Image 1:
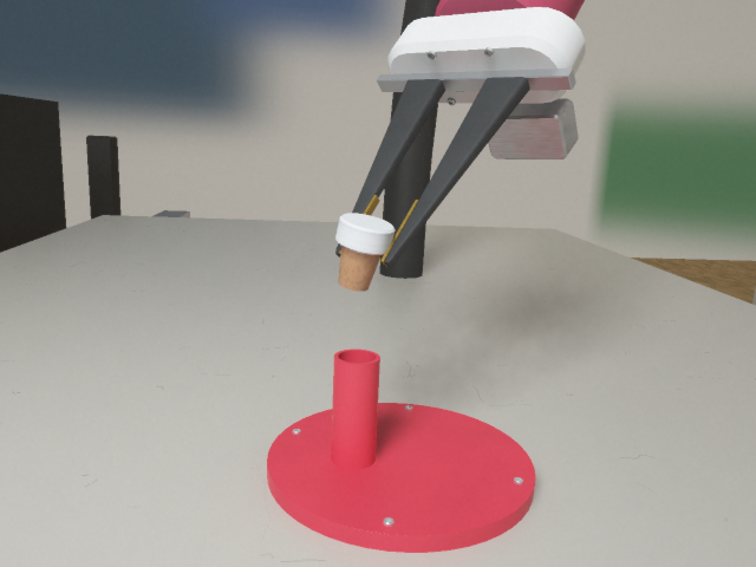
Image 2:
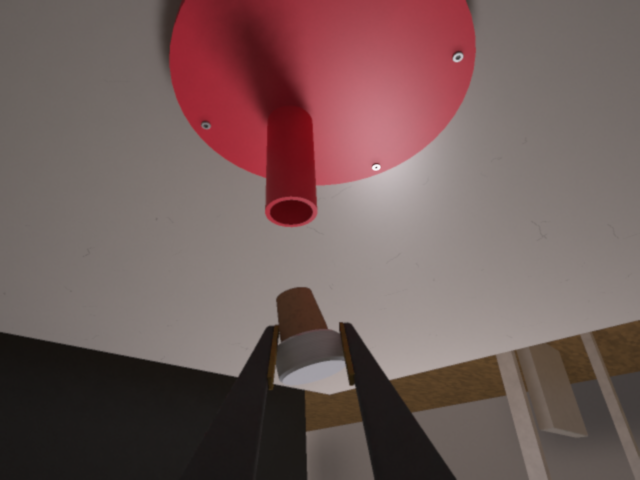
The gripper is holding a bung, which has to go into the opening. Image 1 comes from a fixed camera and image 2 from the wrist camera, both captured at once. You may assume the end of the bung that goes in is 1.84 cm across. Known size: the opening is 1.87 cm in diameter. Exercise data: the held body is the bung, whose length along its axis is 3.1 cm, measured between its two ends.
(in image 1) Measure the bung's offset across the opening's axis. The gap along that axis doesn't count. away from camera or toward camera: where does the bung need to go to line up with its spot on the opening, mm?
away from camera, 4.3 mm
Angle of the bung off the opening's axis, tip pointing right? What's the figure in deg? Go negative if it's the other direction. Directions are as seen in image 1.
-10
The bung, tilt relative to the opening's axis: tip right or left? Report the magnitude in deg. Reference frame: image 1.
10° left
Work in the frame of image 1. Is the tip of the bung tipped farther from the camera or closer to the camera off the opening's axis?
farther
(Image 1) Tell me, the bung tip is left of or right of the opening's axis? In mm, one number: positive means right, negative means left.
-3.1
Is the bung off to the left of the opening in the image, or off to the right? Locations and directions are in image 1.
It's off to the left.
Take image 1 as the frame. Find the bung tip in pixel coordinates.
[353, 285]
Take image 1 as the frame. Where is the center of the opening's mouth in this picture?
[357, 356]
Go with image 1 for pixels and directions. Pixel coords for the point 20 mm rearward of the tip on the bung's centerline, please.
[362, 245]
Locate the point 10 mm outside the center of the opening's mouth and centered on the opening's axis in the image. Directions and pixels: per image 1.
[357, 336]
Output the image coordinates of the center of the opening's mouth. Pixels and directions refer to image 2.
[291, 212]
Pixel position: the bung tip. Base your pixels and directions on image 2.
[293, 295]
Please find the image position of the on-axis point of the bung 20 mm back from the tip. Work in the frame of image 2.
[306, 343]
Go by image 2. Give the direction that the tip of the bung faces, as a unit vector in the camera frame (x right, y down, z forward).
[-0.27, -0.82, 0.51]
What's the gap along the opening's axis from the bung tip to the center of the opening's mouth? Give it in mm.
36.8 mm
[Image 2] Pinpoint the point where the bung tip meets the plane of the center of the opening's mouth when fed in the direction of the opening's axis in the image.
[292, 219]
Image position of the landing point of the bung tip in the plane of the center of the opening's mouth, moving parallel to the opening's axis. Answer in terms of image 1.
[350, 359]
